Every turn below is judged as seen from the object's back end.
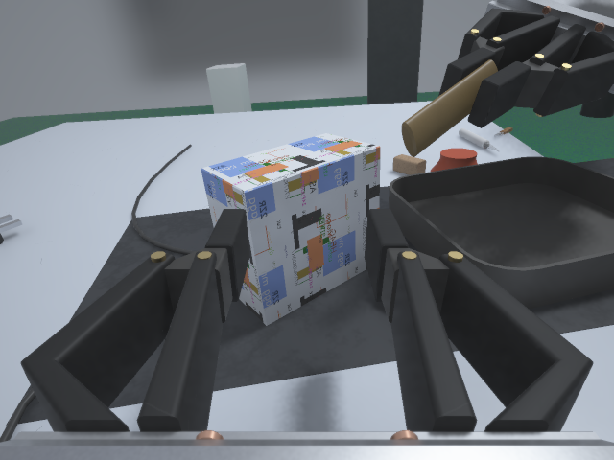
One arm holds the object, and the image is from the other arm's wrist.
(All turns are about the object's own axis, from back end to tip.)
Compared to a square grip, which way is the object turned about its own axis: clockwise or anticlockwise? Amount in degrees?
28° clockwise
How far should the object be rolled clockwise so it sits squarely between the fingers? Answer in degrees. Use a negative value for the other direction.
-28
